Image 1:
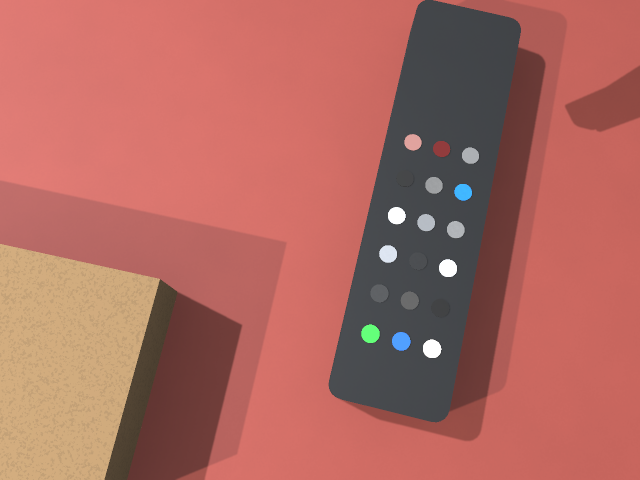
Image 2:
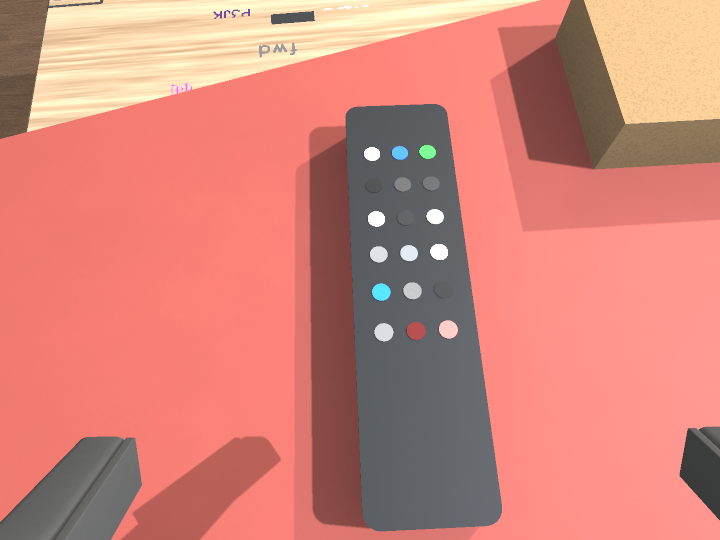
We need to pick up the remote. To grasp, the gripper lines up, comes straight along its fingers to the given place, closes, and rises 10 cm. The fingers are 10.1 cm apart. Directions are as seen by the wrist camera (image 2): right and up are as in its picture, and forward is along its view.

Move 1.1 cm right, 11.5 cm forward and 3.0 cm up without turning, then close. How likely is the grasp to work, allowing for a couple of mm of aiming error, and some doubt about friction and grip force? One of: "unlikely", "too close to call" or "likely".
likely

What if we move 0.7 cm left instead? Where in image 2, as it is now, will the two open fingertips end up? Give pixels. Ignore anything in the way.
[100, 460] and [643, 451]

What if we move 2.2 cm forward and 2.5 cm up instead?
[179, 314] and [624, 307]

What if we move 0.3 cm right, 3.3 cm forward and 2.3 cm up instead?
[205, 321] and [614, 314]

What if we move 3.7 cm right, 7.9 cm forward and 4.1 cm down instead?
[349, 500] and [652, 494]

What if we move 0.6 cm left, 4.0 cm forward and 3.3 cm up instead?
[179, 277] and [567, 271]
